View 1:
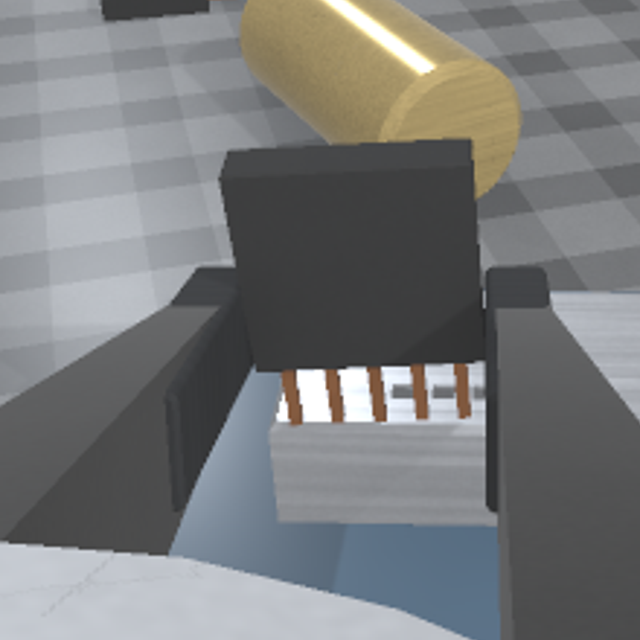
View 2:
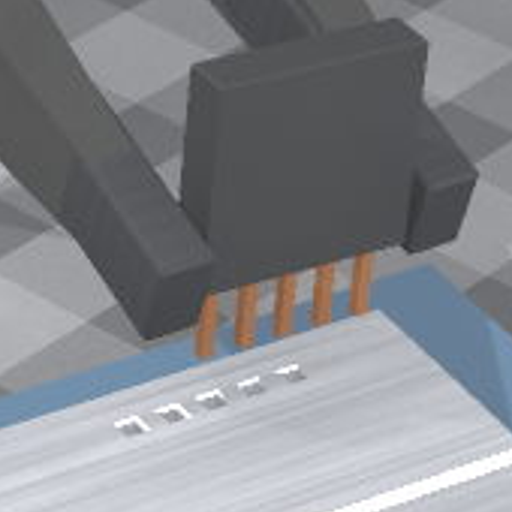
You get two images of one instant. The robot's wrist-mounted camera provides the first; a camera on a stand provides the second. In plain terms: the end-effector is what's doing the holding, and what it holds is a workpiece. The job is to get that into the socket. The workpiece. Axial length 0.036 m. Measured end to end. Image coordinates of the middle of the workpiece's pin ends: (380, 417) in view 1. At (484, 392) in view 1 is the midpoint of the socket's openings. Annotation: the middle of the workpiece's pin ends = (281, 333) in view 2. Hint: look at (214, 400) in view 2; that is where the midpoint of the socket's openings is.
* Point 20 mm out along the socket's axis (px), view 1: (485, 256)
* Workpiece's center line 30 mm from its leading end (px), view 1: (352, 202)
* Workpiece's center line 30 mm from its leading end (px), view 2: (306, 97)
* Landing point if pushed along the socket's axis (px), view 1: (380, 423)
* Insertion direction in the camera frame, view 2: [-0.06, 0.84, 0.53]
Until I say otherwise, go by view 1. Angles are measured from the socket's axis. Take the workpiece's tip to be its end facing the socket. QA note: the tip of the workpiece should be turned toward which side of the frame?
Left
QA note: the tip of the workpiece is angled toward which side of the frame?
Right
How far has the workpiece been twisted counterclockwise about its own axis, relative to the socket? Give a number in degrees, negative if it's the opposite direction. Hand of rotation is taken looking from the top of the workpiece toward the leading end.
1.2
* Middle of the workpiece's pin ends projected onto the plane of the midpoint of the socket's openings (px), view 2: (280, 339)
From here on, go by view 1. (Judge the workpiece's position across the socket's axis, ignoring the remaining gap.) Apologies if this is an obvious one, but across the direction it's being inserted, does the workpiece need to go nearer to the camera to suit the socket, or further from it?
further
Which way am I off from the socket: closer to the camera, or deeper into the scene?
Closer to the camera.
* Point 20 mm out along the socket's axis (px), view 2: (220, 246)
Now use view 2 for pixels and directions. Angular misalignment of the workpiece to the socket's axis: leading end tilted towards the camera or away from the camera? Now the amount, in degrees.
Towards, 2.3°
